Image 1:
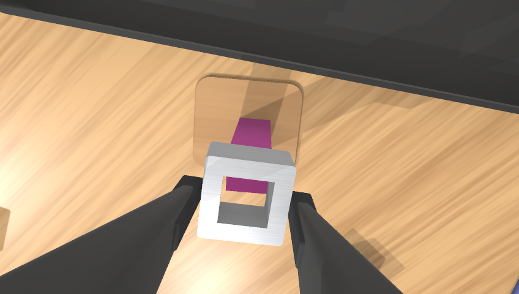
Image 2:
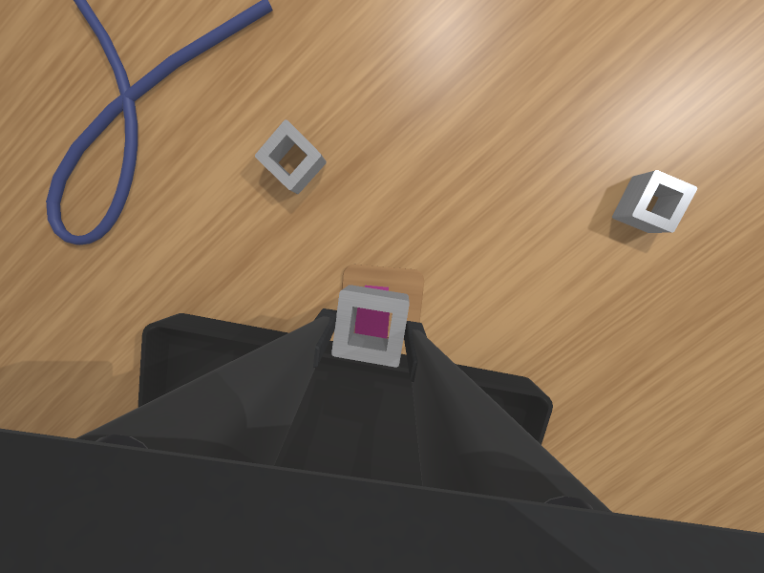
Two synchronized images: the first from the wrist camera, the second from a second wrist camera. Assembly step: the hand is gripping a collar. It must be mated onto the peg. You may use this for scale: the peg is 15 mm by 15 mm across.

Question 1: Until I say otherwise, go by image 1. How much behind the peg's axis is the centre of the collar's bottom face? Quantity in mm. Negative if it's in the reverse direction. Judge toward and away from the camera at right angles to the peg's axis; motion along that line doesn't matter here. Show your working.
Image 1: leading end at [245, 183], peg at [248, 172]
Image 2: leading end at [373, 319], peg at [372, 322]
Let g be the gap along the axis, d the offset away from image 1's camera, and s the offset to the right in image 1
s ≈ -0.5 mm
In image 1 it looks 3.9 mm out along the axis: 0.34 g + 0.94 d = 3.9
In image 2 it looks -1.4 mm out along the axis: 0.28 g - 0.96 d = -1.4
Solving: g = 4.1 mm, d = 2.7 mm
Final answer: 2.7
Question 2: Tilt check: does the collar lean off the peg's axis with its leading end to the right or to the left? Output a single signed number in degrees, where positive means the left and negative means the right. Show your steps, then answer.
Leading end at [245, 183]
10 mm back along its center line: [245, 195]
If it were straight, that would be at [243, 195]
The difference has a component of 2.1 px to the right
At about 3.2 px/mm, that's 2.1 / 3.2 = 0.7 mm
Its tail end leans asin(0.7 / 10) = 4° that way, so its leading end points to the left
Final answer: 4
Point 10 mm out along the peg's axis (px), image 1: [246, 183]
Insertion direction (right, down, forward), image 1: [0.02, -0.28, 0.96]
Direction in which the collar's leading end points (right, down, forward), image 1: [-0.04, -0.29, 0.96]
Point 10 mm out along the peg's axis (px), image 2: [371, 328]
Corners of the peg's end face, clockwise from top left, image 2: [356, 304], [390, 307], [387, 339], [354, 336]
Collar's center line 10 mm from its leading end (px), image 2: [371, 325]
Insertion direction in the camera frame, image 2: [0.01, -0.16, 0.99]
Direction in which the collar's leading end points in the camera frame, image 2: [0.07, -0.14, 0.99]
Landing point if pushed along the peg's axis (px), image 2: [373, 316]
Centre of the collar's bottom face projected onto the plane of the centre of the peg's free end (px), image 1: [245, 179]
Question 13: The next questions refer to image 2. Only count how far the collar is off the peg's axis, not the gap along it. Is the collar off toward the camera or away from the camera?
toward the camera
